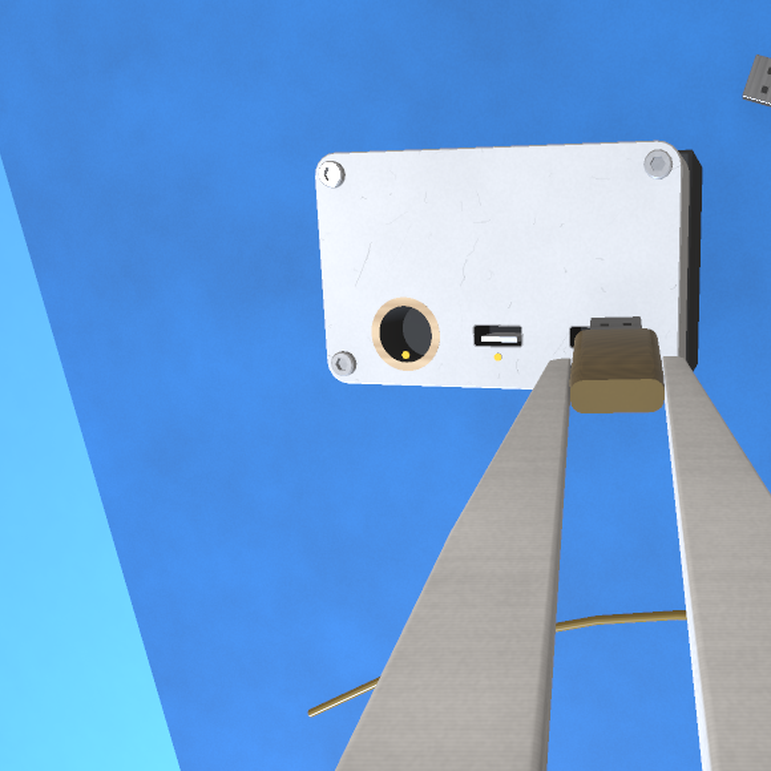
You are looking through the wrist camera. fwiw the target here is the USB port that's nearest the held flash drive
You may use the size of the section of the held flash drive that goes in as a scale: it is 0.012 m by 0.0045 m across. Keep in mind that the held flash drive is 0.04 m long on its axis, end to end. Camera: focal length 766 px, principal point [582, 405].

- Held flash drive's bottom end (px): [615, 325]
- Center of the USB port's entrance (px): [595, 337]
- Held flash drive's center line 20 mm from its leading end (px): [616, 356]
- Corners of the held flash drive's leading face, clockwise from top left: [590, 317], [640, 316], [640, 333], [591, 335]
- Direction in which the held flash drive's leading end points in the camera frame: [0.03, -0.43, 0.90]
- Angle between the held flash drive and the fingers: 10 deg
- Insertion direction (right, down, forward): [0.22, -0.18, 0.96]
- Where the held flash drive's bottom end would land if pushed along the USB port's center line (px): [618, 324]
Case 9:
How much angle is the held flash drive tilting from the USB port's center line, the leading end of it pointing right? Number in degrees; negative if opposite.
-10
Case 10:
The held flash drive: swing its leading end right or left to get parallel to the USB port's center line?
Right
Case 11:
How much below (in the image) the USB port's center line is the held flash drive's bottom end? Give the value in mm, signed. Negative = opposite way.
-3.4
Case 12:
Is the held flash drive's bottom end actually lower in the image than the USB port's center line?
No
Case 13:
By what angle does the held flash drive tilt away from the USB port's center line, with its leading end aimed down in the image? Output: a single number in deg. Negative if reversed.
-15
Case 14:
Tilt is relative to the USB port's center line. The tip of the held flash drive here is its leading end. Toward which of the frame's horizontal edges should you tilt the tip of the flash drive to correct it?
Toward the bottom edge
